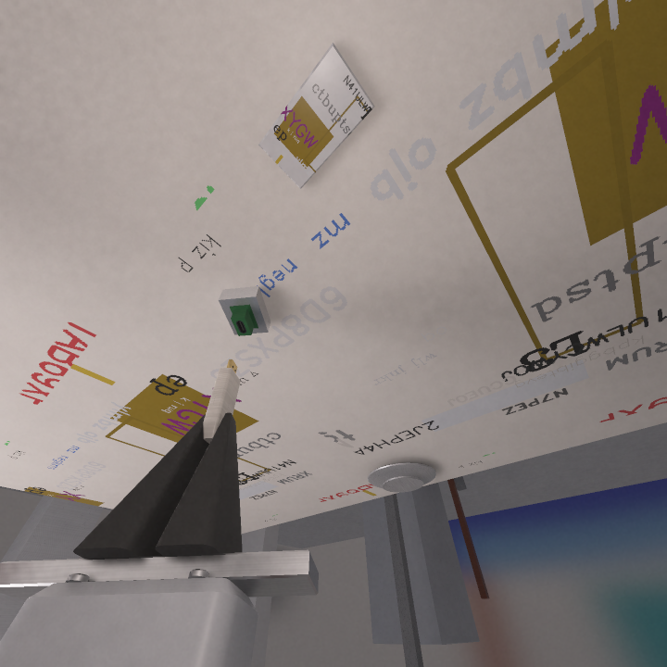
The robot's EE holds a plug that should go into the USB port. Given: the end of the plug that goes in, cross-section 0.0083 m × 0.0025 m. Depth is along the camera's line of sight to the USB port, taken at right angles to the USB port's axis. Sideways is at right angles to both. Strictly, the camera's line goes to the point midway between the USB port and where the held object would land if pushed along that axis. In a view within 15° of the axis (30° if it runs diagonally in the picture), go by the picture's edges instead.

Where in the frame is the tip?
(233, 363)
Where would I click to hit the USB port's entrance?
(241, 327)
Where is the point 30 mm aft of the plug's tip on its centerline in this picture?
(219, 417)
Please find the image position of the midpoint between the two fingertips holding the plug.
(220, 417)
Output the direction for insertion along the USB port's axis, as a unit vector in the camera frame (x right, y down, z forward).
[-0.01, -0.70, 0.71]
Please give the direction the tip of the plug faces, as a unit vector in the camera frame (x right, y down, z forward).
[0.00, -0.78, 0.63]
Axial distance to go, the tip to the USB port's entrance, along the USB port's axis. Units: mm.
26 mm
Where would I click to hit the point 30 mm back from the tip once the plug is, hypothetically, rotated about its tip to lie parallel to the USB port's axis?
(217, 414)
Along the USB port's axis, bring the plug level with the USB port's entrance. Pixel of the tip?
(243, 330)
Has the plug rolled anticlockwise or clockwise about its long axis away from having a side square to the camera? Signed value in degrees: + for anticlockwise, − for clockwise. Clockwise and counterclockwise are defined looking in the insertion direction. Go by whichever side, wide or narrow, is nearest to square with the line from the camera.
28
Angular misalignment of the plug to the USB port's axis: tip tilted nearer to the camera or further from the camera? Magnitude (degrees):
Nearer, 6 deg
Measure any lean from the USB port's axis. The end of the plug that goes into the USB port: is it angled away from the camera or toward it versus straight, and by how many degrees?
Toward the camera, 6°
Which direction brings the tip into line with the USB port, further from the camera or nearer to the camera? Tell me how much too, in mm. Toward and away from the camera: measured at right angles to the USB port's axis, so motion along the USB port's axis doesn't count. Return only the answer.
Nearer, 2 mm
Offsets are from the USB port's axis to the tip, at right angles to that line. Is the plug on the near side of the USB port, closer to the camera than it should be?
No
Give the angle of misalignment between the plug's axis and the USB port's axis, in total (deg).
6 deg
